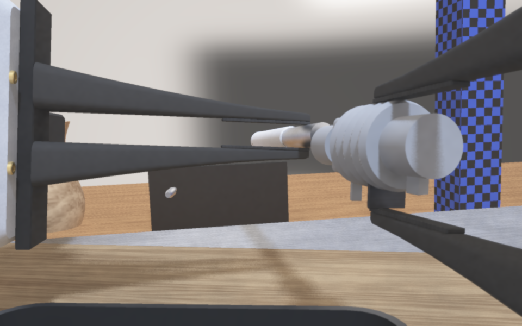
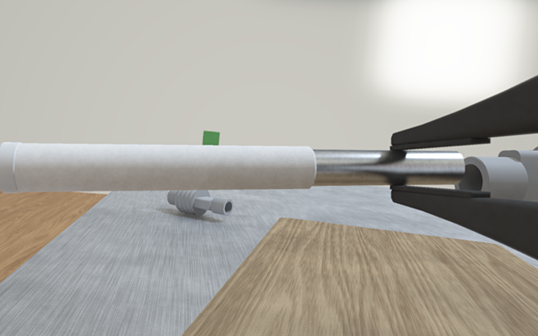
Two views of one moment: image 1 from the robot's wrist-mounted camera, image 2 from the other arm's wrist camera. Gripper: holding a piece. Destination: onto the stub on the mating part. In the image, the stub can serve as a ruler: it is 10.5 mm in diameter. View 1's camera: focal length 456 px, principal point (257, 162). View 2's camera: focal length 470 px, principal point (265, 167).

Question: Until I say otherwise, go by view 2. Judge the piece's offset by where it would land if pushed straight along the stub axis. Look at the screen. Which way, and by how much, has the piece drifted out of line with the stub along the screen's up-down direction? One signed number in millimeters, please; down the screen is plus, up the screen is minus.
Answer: +4 mm
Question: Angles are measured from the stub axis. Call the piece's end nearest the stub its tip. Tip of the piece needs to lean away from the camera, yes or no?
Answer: Yes
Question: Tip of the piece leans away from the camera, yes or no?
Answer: No
